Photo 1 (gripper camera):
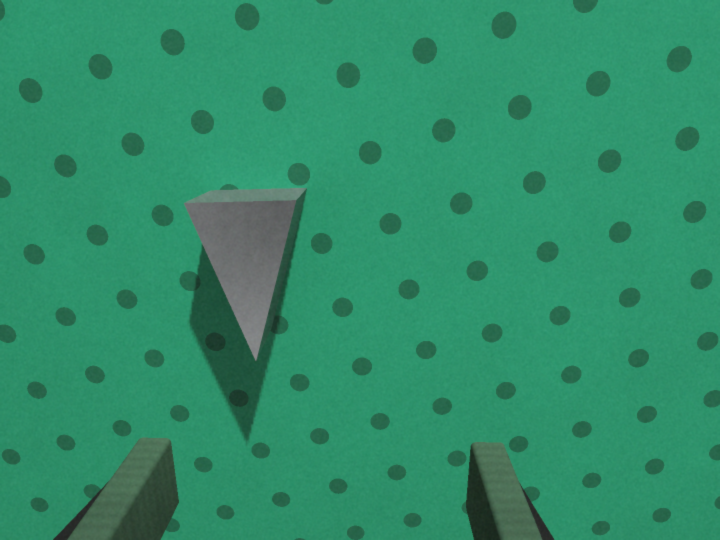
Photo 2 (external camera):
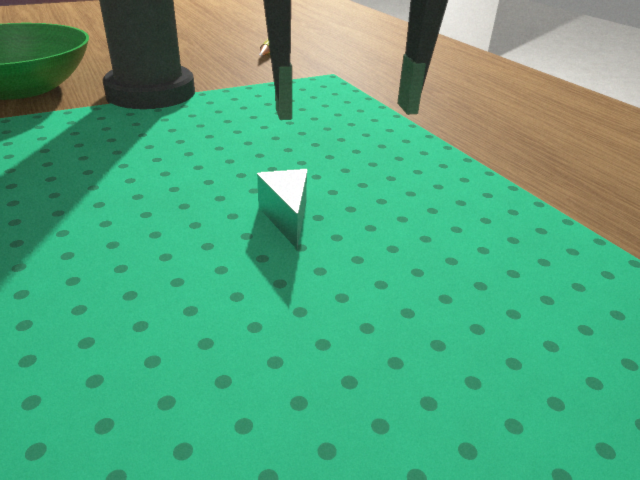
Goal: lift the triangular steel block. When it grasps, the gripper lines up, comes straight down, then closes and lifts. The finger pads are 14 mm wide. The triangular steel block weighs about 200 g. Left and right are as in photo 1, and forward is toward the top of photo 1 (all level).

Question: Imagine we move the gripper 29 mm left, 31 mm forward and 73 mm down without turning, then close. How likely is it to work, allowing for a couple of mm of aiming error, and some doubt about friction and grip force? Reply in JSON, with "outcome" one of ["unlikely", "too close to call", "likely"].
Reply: {"outcome": "likely"}

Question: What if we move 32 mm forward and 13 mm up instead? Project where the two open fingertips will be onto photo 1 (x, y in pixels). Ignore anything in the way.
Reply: (127, 367) and (494, 371)

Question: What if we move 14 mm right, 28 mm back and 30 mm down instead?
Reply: (272, 481) and (491, 484)
